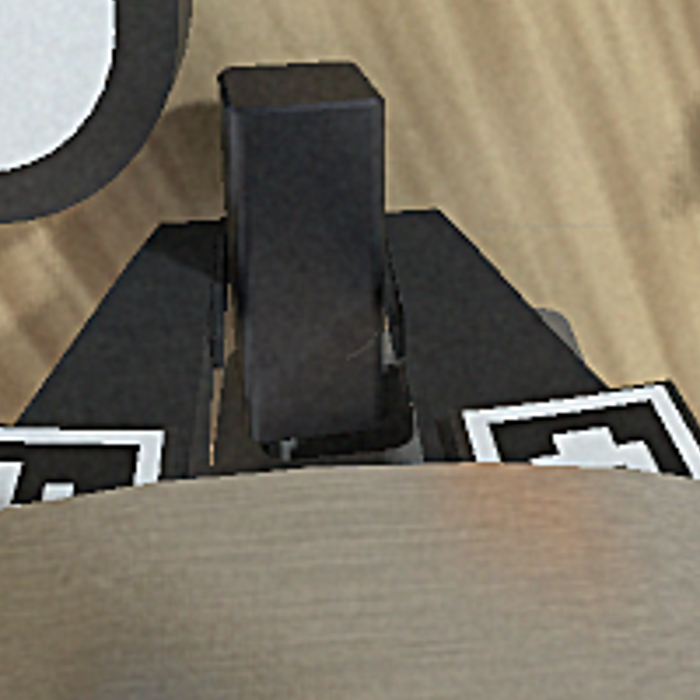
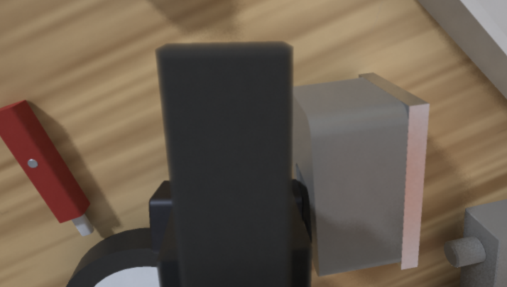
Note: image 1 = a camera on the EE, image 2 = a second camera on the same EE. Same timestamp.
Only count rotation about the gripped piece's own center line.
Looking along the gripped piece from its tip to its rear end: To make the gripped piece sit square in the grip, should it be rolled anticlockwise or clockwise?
anticlockwise

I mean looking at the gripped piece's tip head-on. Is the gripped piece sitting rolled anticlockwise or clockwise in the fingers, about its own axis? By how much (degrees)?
clockwise, 7°

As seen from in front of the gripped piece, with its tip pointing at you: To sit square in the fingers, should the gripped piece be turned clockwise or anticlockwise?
anticlockwise

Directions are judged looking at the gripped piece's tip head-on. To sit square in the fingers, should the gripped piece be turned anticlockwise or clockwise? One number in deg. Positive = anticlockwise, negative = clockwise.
7
